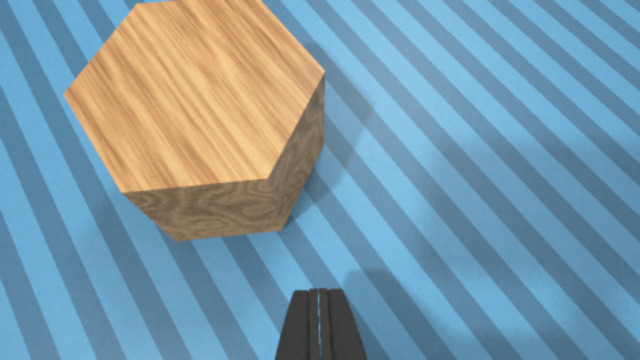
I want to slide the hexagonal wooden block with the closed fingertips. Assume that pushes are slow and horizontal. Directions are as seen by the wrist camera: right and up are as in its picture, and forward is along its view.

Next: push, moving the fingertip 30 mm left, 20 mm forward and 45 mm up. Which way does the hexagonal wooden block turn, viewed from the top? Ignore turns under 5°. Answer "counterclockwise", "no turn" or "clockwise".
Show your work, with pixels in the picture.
The push goes from [318, 312] to [219, 140].
In the picture, it goes mostly up.
The center of mass is at [213, 123]. Projected to the push's height, it's at [208, 112].
The push's line passes through the center of mass.
Pushing up, through the center of mass, slides it with almost no turn.
Answer: no turn
